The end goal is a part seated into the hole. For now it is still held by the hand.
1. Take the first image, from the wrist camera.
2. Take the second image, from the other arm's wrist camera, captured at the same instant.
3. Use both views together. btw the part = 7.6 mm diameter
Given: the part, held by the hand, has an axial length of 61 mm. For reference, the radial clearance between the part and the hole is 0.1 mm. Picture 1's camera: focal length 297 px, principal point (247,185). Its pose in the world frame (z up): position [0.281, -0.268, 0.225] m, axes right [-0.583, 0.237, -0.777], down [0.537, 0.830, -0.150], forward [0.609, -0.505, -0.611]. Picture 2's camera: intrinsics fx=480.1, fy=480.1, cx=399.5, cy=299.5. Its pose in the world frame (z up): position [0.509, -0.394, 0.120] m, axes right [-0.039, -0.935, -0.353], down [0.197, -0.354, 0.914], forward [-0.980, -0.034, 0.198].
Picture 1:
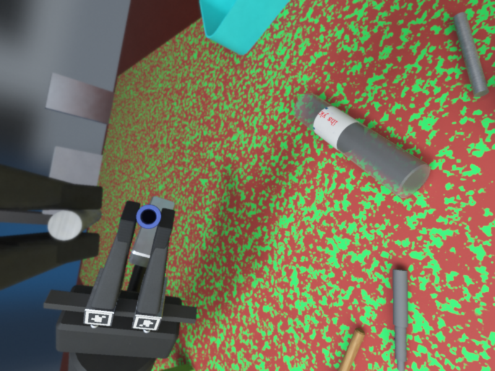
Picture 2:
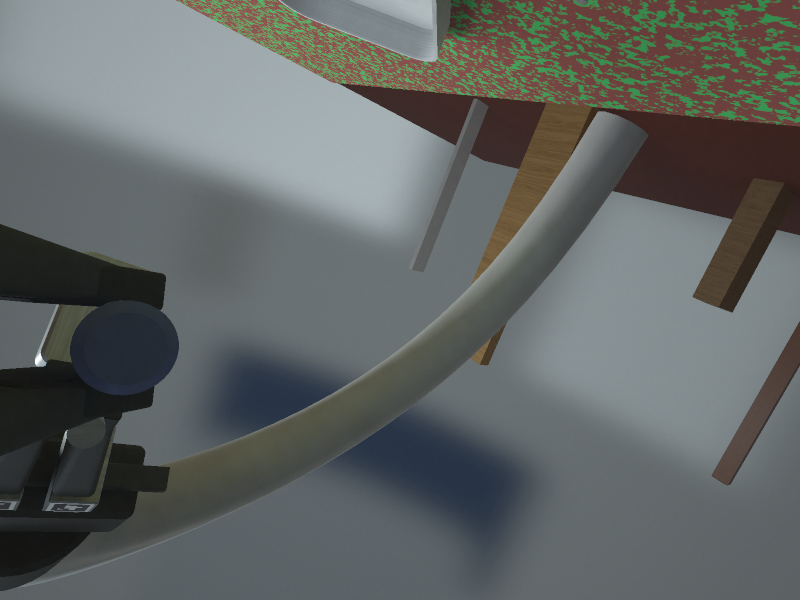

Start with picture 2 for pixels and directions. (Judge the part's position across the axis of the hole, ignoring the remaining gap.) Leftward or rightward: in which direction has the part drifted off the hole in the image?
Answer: Leftward
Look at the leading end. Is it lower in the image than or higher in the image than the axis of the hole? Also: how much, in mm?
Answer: lower, 23.2 mm
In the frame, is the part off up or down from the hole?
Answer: down
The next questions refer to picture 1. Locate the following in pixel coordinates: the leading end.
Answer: (92,214)
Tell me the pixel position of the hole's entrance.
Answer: (148,216)
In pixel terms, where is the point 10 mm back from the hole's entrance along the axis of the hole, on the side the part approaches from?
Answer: (148,216)
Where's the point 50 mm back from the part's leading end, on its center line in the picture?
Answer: (72,222)
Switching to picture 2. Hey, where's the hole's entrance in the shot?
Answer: (119,333)
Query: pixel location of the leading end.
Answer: (86,432)
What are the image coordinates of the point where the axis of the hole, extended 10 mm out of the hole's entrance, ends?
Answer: (118,330)
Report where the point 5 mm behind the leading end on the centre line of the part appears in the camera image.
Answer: (86,425)
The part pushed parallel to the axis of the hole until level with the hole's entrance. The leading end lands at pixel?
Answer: (85,443)
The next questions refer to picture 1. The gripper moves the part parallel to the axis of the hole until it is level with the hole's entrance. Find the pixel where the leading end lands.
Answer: (96,214)
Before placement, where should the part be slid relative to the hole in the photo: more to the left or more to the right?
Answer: It should be slid more to the right.
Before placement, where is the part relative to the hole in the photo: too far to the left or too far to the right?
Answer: It's too far to the left.
